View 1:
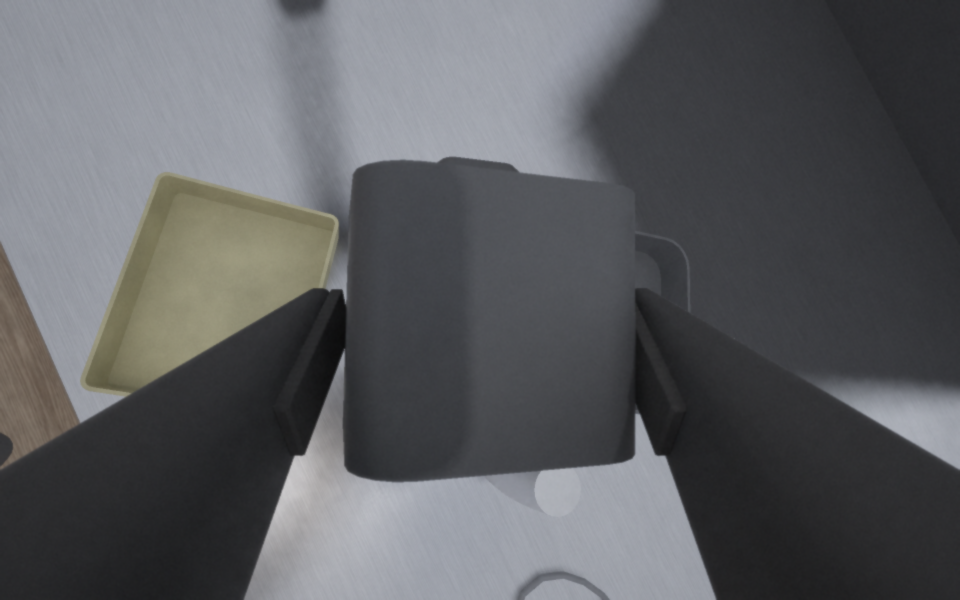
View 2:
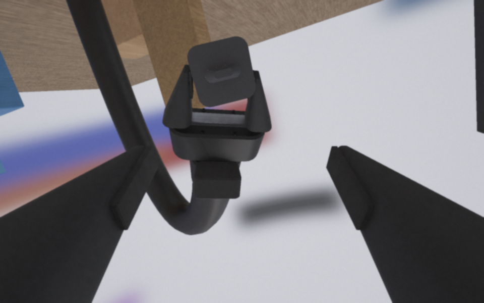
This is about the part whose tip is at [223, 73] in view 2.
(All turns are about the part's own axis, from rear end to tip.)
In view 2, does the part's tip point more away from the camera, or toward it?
toward
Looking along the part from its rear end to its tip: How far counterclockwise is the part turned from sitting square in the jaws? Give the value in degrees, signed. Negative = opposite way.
-17
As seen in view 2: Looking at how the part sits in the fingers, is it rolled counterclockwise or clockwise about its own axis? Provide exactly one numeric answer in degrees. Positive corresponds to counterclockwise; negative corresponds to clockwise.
+17
